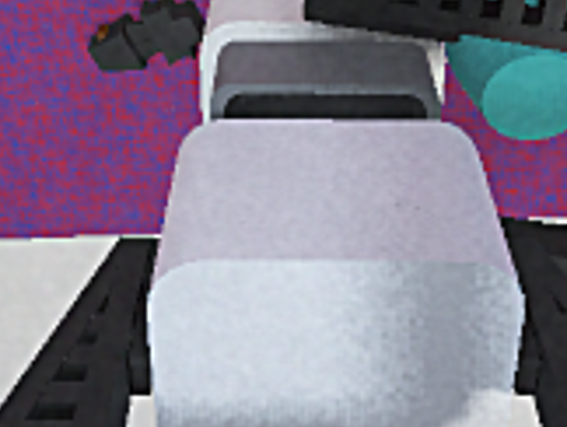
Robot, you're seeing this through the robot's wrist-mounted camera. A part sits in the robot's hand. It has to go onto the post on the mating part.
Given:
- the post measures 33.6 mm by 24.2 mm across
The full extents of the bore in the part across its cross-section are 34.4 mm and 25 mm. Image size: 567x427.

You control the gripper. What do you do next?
It's lined up and straight, so guide it straight on.
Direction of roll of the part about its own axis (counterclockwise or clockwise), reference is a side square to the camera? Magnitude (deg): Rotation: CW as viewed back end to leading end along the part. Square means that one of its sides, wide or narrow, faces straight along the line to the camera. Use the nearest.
4° clockwise
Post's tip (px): (324, 158)
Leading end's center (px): (327, 218)
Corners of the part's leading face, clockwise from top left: (175, 117), (482, 120), (462, 308), (186, 307)
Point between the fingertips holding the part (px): (329, 253)
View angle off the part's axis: 32°
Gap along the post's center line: 16.5 mm
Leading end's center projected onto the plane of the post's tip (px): (324, 159)
